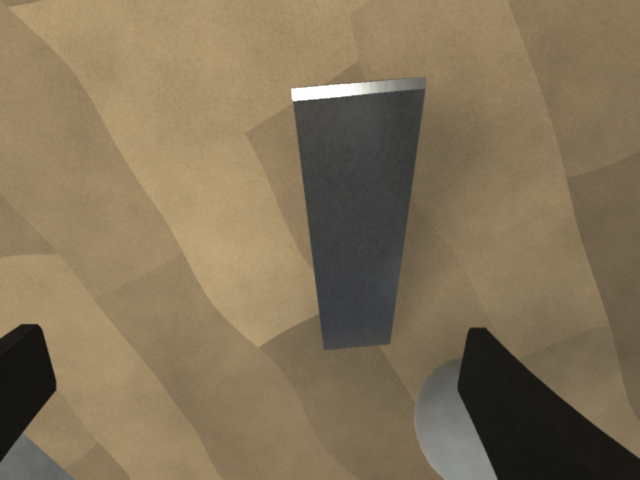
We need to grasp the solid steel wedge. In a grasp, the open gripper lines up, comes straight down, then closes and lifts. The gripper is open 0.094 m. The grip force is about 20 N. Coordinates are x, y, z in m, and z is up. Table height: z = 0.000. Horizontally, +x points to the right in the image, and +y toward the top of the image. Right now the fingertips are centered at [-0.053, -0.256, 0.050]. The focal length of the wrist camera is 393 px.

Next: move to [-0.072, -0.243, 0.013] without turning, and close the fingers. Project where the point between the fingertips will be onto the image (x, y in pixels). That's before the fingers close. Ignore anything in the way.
[207, 244]

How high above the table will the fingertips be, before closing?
0.013 m

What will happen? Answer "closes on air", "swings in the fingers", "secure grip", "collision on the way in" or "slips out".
collision on the way in
